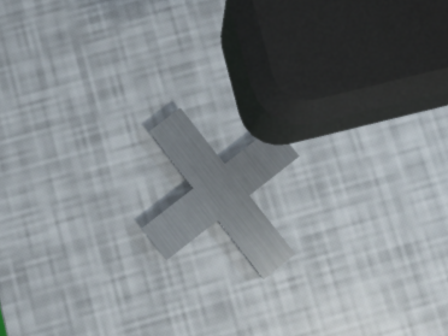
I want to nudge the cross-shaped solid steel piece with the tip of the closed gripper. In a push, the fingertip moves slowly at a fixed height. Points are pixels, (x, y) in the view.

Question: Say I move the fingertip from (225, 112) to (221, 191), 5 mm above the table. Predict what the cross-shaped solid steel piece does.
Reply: It slides along with almost no turn.
